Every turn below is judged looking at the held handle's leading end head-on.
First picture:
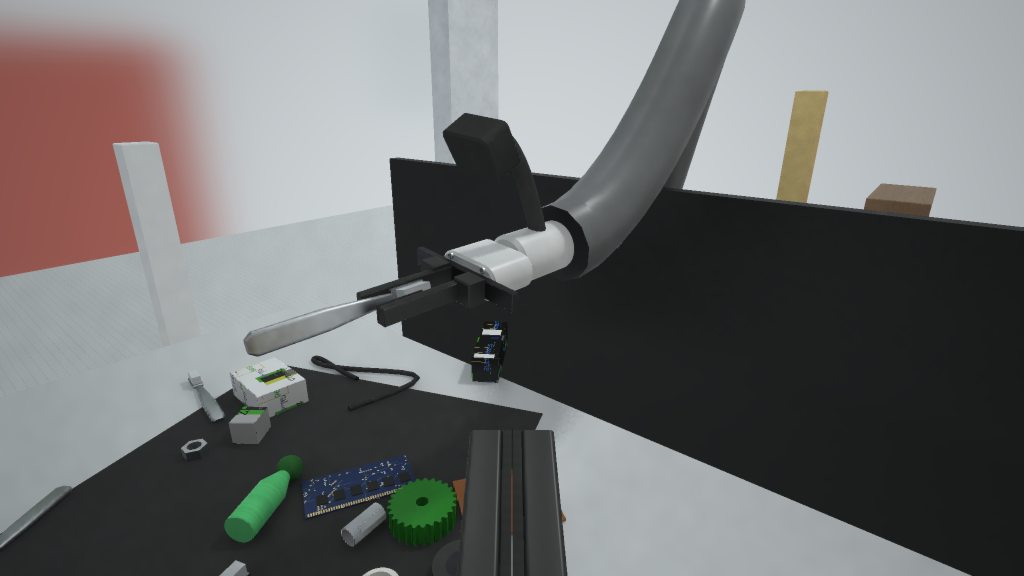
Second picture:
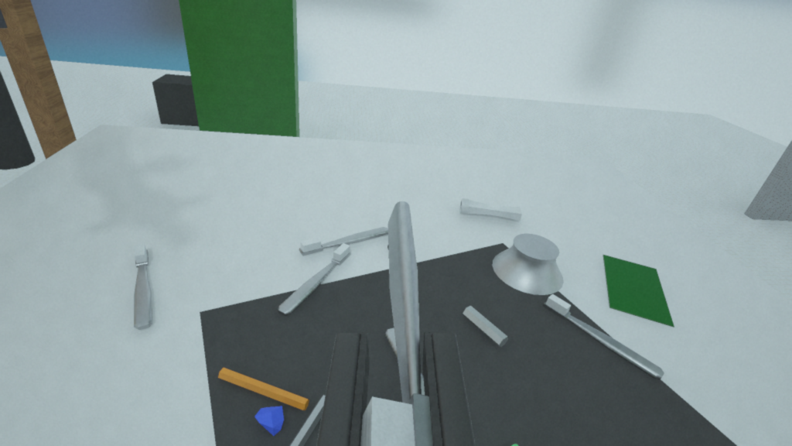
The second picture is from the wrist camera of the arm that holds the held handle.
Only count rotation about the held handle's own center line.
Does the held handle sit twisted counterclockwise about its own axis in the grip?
Yes
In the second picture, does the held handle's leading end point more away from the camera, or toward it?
Away
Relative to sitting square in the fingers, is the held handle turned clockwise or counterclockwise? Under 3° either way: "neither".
Counterclockwise
